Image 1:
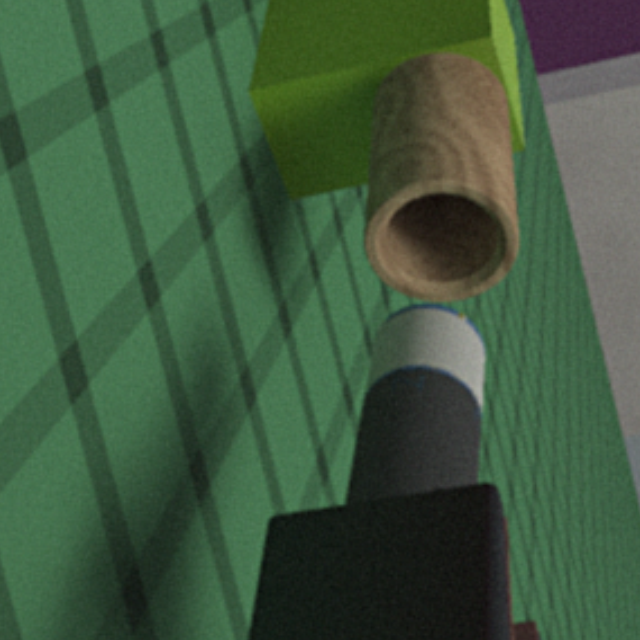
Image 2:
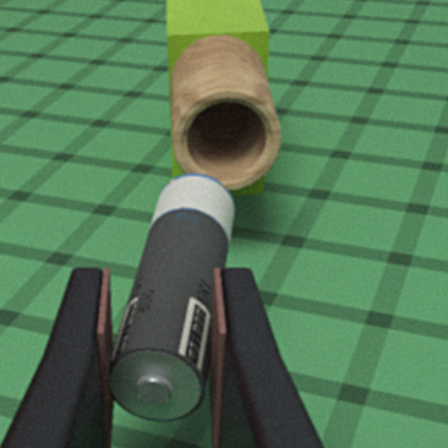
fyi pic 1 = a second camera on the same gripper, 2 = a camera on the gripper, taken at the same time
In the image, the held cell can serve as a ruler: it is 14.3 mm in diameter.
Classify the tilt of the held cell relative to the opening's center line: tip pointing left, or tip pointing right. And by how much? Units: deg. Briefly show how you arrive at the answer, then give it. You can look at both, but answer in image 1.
Tip at [428, 349]
20 mm back along its center line: [416, 460]
If it were straight, that would be at [427, 479]
The difference has a component of 11.6 px left
At about 8.8 px/mm, that's 11.6 / 8.8 = 1.3 mm
Its rear end leans asin(1.3 / 20) = 4° that way, so its tip points right
Answer: Right, 4°
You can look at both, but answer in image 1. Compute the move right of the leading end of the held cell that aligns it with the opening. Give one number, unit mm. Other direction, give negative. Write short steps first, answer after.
Tip at [428, 349], opening at [441, 244]
Gap along the axis ≈ 28.5 mm
Pushed straight in, it lands at [430, 205]
Its miss has a component of 11.2 px left
Scale that way ≈ 6.77 px/mm
Offset = 11.2 / 6.77 = 1.7 mm
Answer: 1.7
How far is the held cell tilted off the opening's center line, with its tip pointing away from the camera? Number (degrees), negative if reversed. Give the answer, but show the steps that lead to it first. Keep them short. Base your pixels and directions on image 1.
Tip at [428, 349]
20 mm back along its center line: [416, 460]
If it were straight, that would be at [427, 479]
The difference has a component of 17.0 px closer to the camera
At about 6.22 px/mm, that's 17.0 / 6.22 = 2.7 mm
Its rear end leans asin(2.7 / 20) = 8° that way, so its tip points farther from the camera
Answer: 8
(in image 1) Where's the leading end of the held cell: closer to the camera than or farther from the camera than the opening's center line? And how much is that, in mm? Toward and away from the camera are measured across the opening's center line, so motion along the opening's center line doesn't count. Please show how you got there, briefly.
Image 1: tip at [428, 349], opening at [441, 244]
Image 2: tip at [196, 206], opening at [226, 142]
Let g be the gap along the axis, d the offset away from image 1's camera, and s the offset to the right in image 1
s ≈ -1.7 mm
In image 1 it looks 13.0 mm out along the axis: 0.65 g + 0.76 d = 13.0
In image 2 it looks -7.3 mm across the axis (right is positive): 0.92 d + 0.39 s = -7.3
Solving: g = 28.4 mm, d = -7.2 mm
Answer: Closer, 7.2 mm
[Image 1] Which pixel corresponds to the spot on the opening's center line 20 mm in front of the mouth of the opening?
[441, 343]
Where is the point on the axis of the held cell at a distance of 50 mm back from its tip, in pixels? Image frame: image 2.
[154, 386]
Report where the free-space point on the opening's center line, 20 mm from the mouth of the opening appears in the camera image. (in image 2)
[233, 185]
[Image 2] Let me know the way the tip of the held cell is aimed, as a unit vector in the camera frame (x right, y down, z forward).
[0.15, -0.62, 0.77]
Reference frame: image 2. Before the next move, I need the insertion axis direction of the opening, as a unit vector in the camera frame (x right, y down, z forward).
[0.00, -0.60, 0.80]
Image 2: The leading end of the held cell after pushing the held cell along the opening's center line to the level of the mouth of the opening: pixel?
[192, 142]
